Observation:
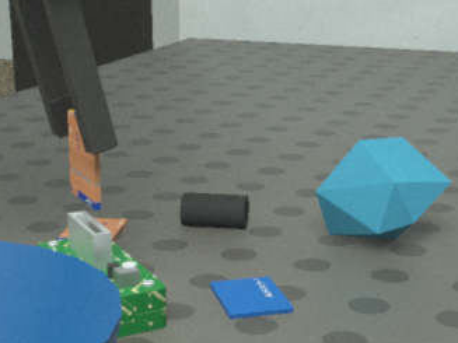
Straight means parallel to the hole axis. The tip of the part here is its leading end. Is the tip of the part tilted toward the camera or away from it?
away
